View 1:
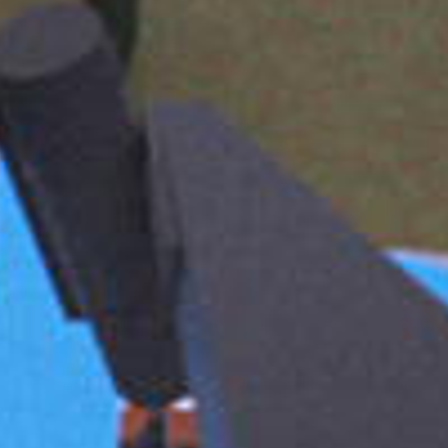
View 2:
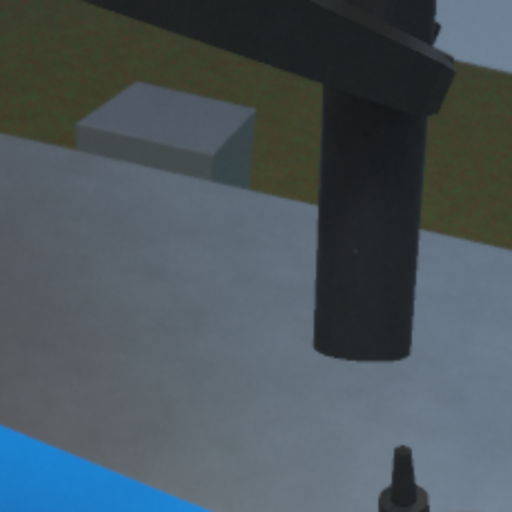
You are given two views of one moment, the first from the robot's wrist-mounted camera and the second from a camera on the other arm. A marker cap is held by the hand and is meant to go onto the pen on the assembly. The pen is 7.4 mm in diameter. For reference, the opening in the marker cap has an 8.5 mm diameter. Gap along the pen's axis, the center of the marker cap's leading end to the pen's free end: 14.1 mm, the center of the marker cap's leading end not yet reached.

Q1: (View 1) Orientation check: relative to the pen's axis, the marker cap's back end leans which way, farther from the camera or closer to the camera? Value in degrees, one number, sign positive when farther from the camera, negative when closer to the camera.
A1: 3.0
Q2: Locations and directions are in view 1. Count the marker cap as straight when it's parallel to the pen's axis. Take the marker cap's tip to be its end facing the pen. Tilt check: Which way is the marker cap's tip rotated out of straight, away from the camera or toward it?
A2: The tip is rotated 3.0° toward the camera.
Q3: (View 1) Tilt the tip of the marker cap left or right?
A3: Left
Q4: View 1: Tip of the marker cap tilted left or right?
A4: Right
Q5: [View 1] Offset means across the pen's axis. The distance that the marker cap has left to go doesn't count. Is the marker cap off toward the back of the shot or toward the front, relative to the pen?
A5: Toward the front
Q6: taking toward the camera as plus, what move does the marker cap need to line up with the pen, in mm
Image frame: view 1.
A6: -4.6 mm
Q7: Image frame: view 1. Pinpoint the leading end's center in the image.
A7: (162, 371)
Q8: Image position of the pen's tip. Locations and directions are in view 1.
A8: (157, 413)
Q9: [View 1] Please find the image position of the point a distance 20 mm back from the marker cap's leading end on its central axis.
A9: (115, 242)
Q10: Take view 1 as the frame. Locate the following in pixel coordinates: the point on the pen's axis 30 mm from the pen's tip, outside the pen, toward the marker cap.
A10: (184, 245)
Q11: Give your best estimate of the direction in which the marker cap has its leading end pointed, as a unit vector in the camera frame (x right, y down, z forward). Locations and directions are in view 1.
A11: [0.28, 0.83, 0.48]
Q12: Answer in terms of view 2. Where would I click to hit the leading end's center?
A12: (362, 351)
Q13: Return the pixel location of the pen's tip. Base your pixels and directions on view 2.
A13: (402, 450)
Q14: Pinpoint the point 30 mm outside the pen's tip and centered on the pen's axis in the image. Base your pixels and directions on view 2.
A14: (397, 226)
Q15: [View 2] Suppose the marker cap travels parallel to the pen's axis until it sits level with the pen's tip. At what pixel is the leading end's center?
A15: (367, 447)
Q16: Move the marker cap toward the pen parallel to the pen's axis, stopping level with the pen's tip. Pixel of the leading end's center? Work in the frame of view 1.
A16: (150, 444)
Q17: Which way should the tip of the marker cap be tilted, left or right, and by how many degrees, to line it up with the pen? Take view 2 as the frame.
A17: Right, 5.7 degrees
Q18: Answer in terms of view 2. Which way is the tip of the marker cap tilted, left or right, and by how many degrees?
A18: Left, 5.7 degrees
